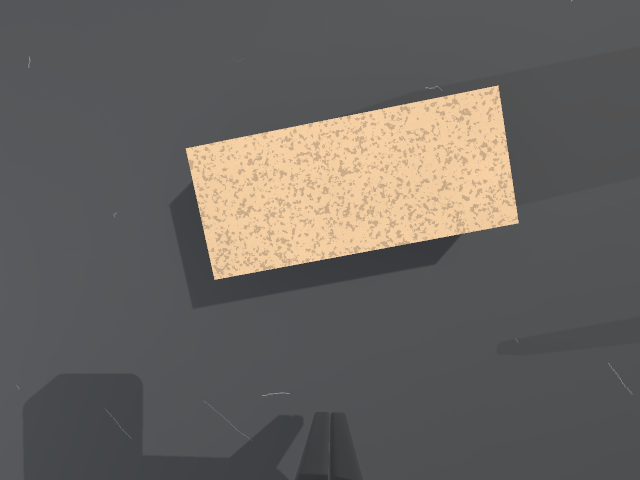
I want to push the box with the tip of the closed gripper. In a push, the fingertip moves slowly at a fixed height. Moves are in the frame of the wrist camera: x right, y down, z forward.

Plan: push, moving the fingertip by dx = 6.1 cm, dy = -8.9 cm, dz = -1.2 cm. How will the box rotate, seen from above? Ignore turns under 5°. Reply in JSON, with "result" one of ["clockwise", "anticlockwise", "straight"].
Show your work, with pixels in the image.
The push goes from (330, 417) to (533, 135).
In the image, it goes mostly up.
The center of mass is at (349, 185).
The push's line passes right of the center of mass.
Pushing up, right of the center of mass, turns it counterclockwise.
Answer: {"result": "anticlockwise"}

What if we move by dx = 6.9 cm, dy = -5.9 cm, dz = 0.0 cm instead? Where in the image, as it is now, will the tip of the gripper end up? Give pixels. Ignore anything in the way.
(542, 236)

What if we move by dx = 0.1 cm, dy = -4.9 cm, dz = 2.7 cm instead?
(331, 262)
